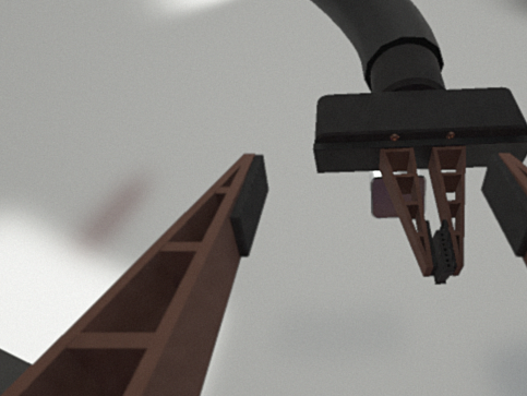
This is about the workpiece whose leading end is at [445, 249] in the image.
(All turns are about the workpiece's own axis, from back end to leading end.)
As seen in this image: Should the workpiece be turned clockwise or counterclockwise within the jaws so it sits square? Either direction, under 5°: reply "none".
none
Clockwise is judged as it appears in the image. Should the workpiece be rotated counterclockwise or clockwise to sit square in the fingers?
clockwise
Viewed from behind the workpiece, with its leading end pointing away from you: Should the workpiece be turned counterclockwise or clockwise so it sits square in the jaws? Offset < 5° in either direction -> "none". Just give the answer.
none
